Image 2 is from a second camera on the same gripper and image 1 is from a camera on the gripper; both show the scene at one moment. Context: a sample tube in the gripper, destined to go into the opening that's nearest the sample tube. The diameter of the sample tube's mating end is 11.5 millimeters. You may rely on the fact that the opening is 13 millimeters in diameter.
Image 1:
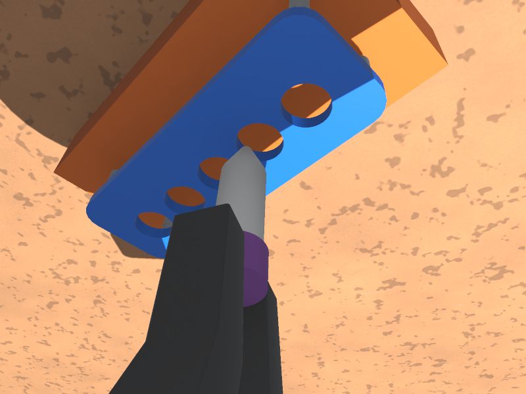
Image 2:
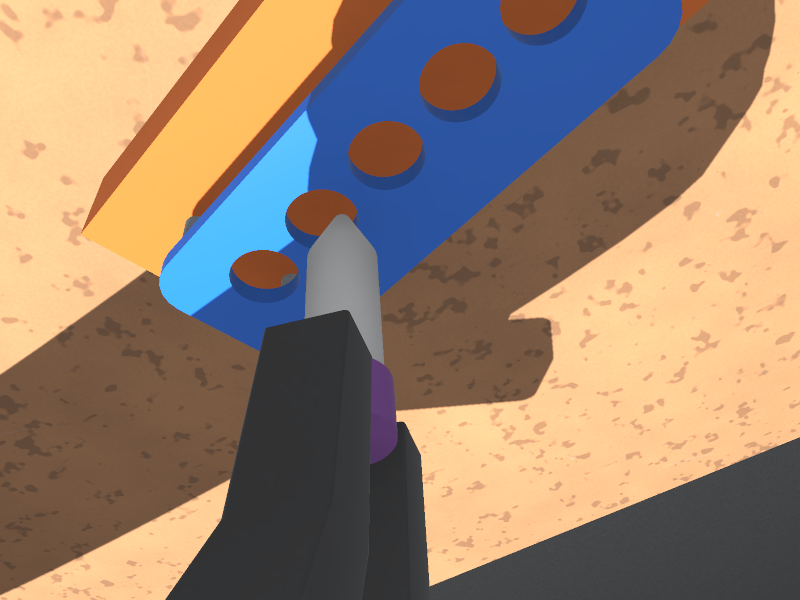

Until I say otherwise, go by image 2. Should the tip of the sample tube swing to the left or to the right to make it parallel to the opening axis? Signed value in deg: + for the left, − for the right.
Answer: 2

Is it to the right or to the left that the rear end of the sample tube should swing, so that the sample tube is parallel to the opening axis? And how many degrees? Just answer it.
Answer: Right, 2°

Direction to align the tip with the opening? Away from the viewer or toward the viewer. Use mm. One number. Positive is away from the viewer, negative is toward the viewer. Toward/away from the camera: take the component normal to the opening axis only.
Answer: 1.2

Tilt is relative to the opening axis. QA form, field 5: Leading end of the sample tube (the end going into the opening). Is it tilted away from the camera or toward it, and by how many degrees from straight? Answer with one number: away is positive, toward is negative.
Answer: -3°
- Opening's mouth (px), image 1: (259, 142)
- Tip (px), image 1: (246, 150)
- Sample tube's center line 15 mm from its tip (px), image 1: (242, 186)
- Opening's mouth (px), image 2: (322, 220)
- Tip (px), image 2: (342, 220)
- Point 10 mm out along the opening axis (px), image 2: (323, 255)
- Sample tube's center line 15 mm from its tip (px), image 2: (342, 280)
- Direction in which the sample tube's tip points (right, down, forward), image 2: [-0.07, -0.71, 0.70]
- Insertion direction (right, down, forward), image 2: [-0.10, -0.67, 0.74]
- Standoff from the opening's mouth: 2.0 mm
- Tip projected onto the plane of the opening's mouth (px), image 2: (341, 214)
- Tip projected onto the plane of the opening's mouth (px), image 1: (246, 145)
